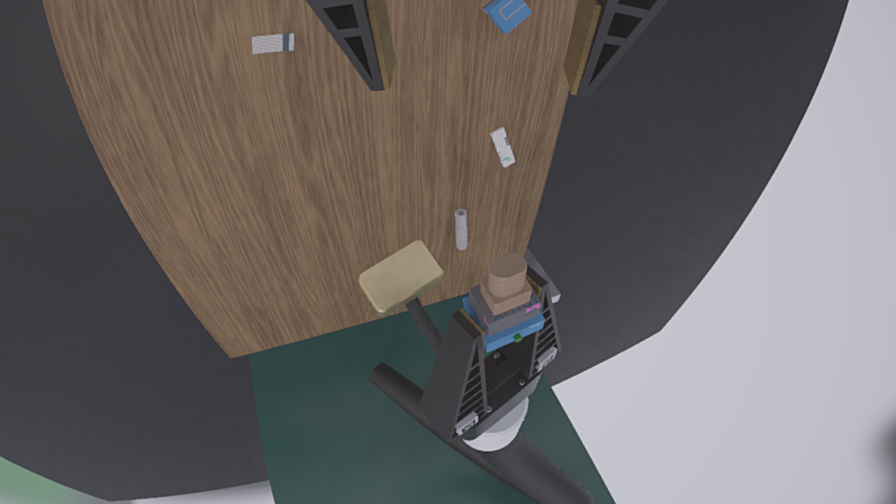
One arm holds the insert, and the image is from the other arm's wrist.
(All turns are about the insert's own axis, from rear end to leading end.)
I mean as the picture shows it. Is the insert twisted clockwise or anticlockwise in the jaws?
Clockwise

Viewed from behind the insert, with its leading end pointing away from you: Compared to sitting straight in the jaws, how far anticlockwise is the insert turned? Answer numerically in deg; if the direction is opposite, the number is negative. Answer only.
15

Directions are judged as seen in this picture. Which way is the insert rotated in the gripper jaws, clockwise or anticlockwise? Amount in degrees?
Clockwise, 15°

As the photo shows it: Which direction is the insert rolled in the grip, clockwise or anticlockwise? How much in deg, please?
Clockwise, 15°

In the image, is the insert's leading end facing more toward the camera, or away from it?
Toward
